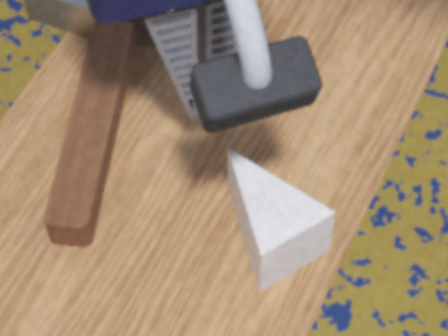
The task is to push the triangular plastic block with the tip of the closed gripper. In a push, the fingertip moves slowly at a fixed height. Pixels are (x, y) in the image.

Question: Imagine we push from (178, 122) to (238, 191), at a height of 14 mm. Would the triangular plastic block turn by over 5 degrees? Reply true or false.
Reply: false
